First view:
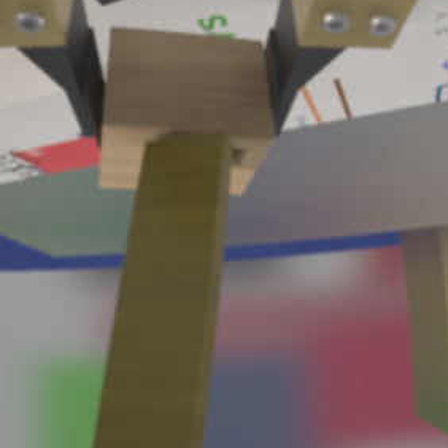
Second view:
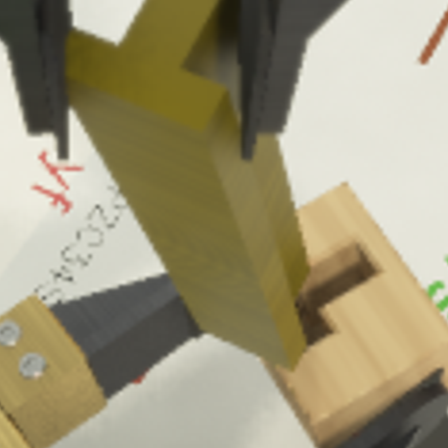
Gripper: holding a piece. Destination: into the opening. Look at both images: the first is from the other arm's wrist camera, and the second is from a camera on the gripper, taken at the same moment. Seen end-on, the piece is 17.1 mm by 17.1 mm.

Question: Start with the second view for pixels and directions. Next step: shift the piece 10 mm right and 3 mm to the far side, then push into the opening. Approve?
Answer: Not yet. Swing the piece's rear end 8° to the far side, pivoting on its tip. Roll it 33° clockwise, as seen from its rear end. Then make that move, and push it straight in.

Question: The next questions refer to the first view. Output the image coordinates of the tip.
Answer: (200, 158)

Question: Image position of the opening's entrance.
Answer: (194, 167)

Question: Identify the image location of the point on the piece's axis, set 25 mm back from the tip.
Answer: (185, 272)

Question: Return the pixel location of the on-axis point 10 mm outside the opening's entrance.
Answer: (196, 208)

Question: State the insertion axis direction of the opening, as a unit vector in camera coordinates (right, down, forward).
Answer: [-0.01, -0.88, 0.48]

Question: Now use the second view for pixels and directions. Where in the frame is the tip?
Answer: (270, 306)

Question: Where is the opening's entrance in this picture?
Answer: (321, 281)

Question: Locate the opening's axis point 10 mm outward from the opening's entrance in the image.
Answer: (314, 255)

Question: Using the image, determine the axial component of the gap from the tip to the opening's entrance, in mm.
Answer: 3

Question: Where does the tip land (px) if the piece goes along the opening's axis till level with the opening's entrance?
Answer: (273, 314)

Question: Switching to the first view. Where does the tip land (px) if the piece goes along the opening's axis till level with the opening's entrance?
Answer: (199, 144)
